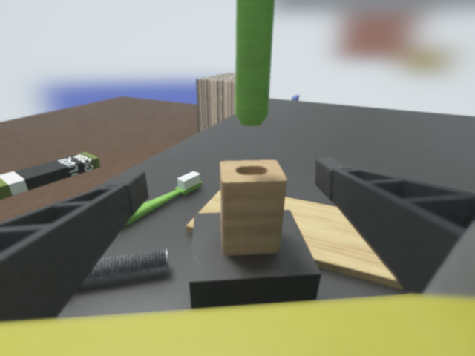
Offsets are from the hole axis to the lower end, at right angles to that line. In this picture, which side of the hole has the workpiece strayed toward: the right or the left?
It has strayed toward the left.
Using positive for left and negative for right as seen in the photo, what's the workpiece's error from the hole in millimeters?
+0.9 mm
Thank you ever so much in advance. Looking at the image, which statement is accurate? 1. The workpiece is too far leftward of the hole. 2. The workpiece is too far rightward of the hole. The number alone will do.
1
